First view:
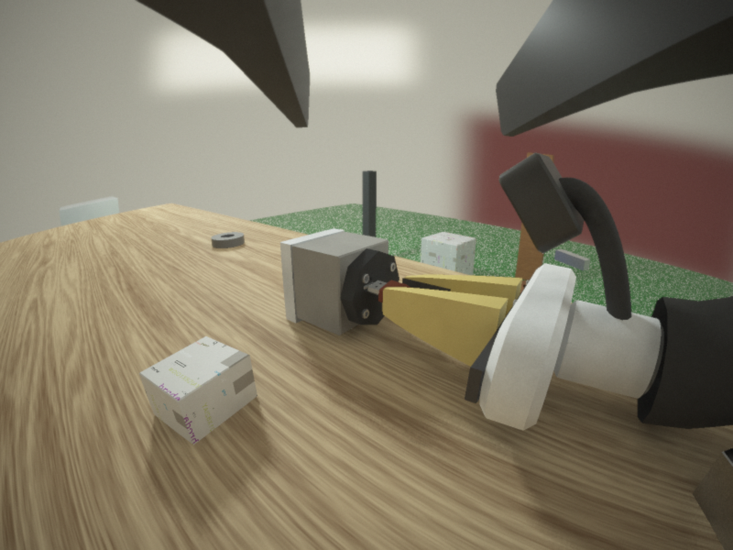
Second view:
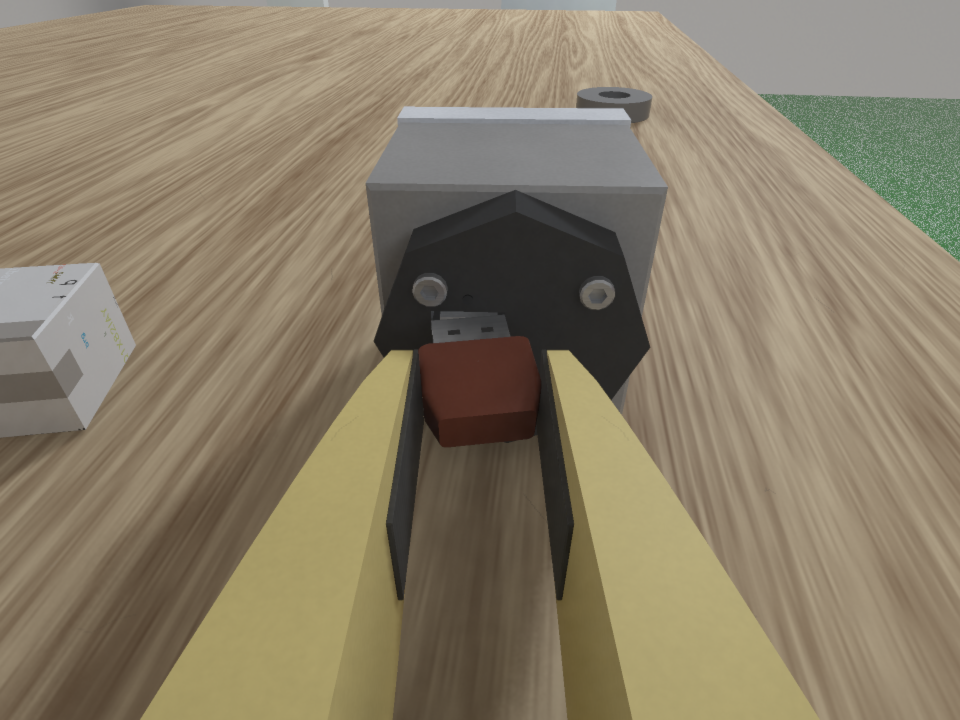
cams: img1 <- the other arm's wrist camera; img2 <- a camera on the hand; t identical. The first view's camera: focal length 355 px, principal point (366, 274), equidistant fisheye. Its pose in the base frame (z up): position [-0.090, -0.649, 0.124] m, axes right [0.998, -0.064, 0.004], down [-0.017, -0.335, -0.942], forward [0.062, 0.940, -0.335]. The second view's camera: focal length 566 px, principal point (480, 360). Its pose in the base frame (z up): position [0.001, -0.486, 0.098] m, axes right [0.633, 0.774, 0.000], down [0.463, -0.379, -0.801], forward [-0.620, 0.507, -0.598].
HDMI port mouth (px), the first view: (370, 286)
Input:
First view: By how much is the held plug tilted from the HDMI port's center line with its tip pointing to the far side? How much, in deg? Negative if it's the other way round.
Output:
-12
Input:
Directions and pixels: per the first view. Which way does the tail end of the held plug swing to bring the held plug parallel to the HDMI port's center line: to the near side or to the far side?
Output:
near side
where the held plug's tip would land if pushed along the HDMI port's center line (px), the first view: (370, 286)
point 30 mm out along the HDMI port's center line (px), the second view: (457, 430)
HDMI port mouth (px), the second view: (468, 322)
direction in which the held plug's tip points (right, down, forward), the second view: [-0.14, -0.67, 0.73]
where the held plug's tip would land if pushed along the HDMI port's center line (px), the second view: (468, 322)
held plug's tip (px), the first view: (372, 286)
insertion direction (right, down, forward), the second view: [0.04, -0.60, 0.80]
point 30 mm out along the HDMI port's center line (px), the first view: (409, 297)
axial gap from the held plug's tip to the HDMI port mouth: 1.4 mm
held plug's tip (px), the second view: (468, 325)
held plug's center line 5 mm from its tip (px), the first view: (379, 288)
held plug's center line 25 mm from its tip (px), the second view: (486, 423)
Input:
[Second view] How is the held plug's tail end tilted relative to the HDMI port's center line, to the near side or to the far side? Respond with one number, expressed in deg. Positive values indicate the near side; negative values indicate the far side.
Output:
-5
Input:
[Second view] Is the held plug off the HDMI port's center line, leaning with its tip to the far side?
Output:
no
